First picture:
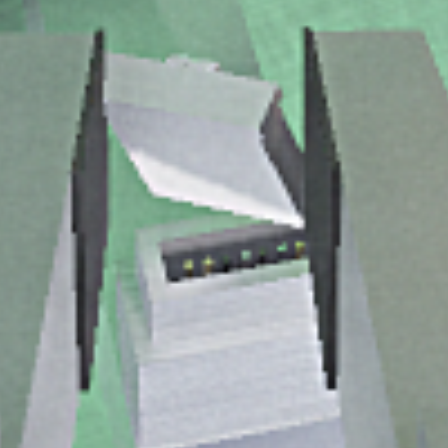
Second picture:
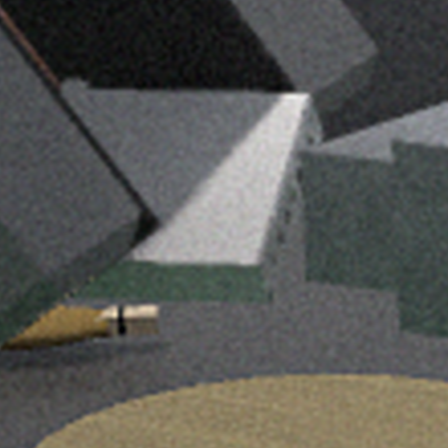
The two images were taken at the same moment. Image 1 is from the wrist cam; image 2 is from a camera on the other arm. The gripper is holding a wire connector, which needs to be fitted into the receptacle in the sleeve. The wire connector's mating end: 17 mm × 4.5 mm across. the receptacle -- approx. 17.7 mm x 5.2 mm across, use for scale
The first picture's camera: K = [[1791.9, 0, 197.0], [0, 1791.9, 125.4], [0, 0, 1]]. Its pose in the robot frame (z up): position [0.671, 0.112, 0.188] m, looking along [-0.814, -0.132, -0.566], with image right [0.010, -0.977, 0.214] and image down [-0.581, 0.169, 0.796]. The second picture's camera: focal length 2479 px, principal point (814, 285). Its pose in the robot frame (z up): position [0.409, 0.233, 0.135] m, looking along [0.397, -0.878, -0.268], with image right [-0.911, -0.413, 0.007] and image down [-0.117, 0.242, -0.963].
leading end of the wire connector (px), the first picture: (236, 192)
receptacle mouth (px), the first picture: (245, 247)
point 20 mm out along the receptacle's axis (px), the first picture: (251, 137)
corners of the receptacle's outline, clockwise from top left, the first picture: (157, 241), (320, 212), (333, 253), (167, 283)
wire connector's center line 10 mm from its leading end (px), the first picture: (208, 142)
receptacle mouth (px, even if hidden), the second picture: (391, 183)
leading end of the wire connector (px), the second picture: (293, 196)
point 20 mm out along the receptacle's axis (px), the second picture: (171, 157)
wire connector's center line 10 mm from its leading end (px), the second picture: (164, 193)
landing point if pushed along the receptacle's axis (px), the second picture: (385, 208)
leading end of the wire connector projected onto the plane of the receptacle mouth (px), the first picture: (233, 235)
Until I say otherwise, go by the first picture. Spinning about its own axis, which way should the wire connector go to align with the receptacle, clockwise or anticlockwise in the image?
It should go anticlockwise.
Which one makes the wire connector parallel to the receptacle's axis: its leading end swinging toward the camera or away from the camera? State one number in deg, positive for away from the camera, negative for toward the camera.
-4
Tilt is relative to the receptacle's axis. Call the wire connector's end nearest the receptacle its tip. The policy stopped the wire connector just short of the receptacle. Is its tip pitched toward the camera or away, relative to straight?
Its tip is pitched away from the camera.
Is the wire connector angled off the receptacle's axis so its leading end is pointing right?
yes
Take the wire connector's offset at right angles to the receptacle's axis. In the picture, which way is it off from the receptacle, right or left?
left
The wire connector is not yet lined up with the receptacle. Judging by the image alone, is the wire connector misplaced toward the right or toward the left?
Toward the left
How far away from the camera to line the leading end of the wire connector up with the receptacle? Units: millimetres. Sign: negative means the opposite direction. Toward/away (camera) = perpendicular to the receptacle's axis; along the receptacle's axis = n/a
-1.4
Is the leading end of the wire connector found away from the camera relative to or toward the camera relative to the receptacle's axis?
away
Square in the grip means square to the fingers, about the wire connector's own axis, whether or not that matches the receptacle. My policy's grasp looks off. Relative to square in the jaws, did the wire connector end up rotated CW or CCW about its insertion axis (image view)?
CW
